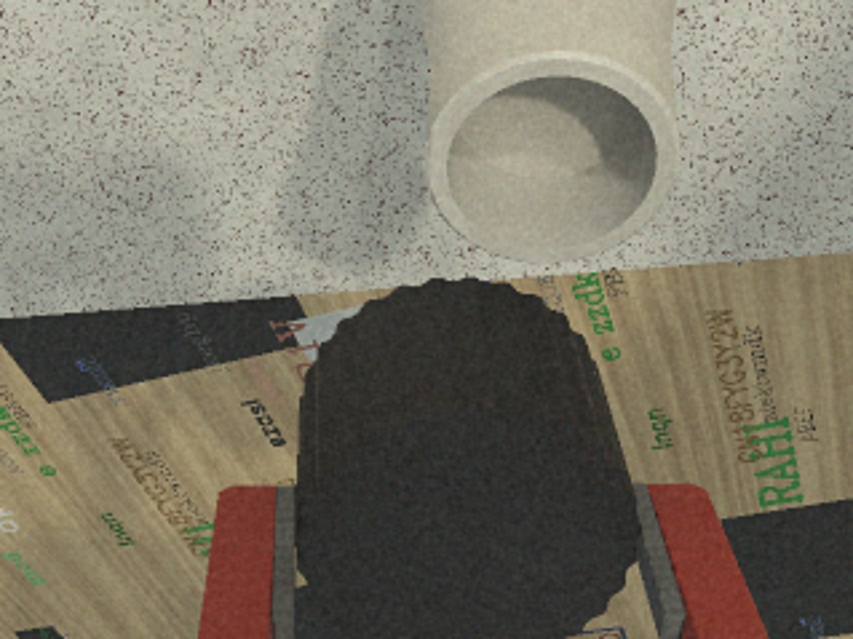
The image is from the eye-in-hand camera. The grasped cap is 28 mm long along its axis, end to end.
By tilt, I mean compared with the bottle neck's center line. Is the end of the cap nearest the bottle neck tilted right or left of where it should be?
left
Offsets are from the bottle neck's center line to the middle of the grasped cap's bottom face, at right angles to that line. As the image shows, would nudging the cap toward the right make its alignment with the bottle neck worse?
No
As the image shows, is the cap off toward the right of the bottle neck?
No
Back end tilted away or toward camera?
toward
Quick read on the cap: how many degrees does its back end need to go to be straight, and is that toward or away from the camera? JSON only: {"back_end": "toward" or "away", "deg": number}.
{"back_end": "away", "deg": 12}
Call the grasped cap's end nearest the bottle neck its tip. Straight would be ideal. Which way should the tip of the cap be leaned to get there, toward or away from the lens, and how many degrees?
Toward the lens, 12°
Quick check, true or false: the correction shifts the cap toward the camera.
True
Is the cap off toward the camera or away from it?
away
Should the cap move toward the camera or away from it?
toward
